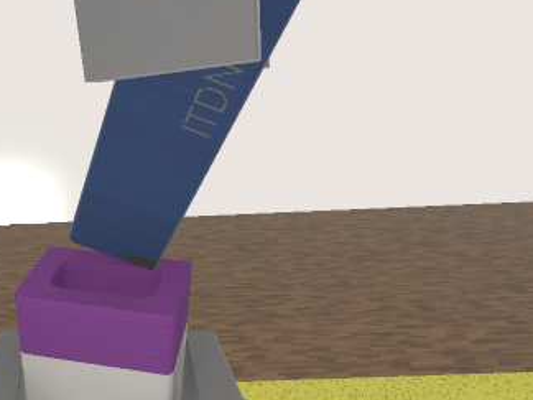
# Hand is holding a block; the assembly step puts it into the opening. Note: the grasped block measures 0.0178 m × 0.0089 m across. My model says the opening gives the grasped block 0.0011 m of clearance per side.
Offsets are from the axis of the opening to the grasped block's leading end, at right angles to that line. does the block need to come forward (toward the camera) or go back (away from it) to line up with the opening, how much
forward, 7 mm

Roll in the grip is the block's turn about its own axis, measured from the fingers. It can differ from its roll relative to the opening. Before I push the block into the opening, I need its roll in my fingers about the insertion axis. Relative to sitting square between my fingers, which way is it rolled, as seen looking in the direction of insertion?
Counterclockwise

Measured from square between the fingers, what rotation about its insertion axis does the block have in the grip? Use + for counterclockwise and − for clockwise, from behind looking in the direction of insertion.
14°

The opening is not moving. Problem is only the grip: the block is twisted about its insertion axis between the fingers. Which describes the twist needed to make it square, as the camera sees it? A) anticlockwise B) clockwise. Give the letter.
B

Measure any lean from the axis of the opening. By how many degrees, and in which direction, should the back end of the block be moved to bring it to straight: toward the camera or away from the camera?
27°, away from the camera

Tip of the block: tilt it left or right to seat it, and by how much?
Right by 14°

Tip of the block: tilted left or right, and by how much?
Left by 14°

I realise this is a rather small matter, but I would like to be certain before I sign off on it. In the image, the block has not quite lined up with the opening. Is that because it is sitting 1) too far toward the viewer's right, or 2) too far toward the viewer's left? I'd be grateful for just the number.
1

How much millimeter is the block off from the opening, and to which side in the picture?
2 mm to the right
